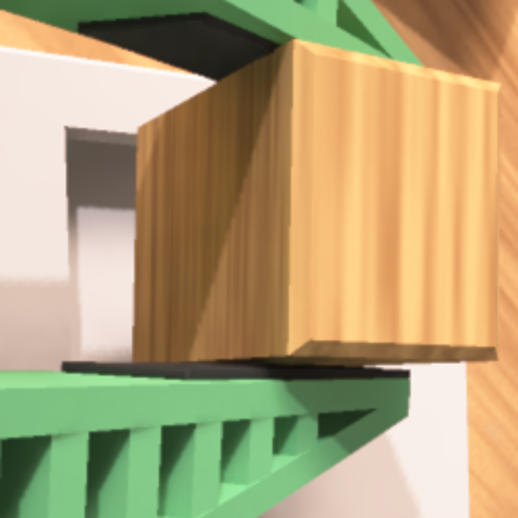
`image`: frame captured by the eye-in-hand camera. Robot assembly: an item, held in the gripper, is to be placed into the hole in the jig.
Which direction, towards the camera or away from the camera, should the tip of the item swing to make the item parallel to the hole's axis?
towards

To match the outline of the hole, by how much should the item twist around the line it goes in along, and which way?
Anticlockwise, 4°.

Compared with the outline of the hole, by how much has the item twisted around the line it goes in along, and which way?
Clockwise, 4°.

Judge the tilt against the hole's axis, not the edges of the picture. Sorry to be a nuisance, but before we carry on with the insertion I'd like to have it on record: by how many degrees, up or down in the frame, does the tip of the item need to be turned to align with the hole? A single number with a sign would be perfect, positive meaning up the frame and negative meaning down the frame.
+3°

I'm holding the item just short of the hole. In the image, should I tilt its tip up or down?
Up

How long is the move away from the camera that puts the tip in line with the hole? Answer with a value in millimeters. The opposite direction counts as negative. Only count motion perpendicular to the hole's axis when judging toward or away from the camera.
0.2

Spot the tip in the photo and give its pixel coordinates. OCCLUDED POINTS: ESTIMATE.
x=223, y=254

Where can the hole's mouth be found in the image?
x=189, y=278

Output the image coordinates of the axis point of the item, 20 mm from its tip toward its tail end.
x=324, y=229

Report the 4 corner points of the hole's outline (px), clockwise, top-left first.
x=64, y=126, x=290, y=149, x=297, y=408, x=73, y=426

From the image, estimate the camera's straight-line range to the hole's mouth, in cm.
11.2 cm

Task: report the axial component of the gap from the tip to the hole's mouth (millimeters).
7.3

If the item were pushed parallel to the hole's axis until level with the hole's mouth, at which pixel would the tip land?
x=185, y=258
